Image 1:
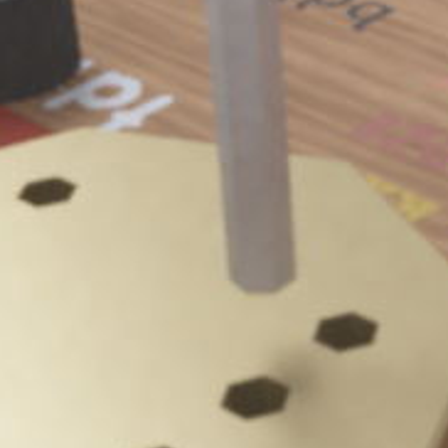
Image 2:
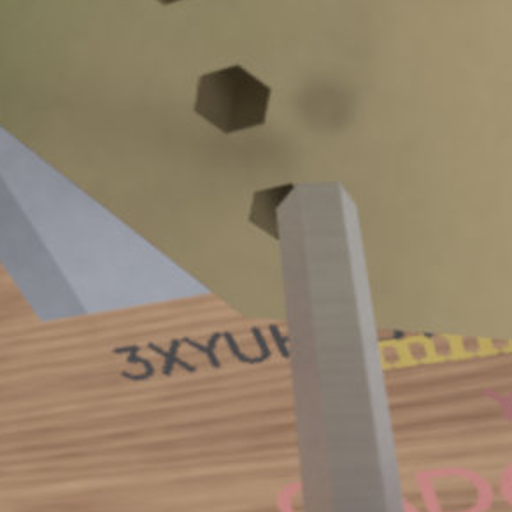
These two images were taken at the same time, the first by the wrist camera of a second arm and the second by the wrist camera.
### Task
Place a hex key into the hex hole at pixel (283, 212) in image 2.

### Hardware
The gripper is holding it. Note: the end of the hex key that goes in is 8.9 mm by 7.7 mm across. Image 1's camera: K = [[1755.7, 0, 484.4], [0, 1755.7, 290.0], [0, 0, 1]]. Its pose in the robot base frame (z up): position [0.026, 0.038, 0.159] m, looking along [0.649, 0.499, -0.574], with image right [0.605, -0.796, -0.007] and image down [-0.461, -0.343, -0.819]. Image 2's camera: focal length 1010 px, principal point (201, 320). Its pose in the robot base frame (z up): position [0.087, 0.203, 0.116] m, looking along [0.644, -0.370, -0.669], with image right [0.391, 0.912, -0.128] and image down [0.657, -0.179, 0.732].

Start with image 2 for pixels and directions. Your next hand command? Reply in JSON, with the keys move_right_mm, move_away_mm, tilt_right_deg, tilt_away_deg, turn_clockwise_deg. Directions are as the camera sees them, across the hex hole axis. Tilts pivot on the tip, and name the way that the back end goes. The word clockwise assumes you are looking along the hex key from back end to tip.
{"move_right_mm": -3.7, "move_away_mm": 9.6, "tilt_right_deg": -8, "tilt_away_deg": -4, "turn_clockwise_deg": -22}
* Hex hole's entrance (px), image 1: (345, 331)
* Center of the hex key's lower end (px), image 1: (263, 282)
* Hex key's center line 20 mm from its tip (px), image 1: (252, 138)
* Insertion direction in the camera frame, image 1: [0.01, 0.82, 0.57]
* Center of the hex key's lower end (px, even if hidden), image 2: (315, 204)
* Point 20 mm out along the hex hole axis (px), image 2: (270, 330)
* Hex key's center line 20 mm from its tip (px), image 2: (333, 347)
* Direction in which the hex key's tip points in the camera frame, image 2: [-0.02, -0.79, 0.62]
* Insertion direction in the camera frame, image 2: [0.13, -0.73, 0.67]
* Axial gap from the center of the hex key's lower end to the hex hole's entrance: 9.1 mm
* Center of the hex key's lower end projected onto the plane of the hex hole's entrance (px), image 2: (319, 153)
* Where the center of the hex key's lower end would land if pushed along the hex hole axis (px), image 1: (268, 339)
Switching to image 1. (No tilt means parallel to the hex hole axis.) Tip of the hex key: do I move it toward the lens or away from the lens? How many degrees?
Away from the lens, 9°
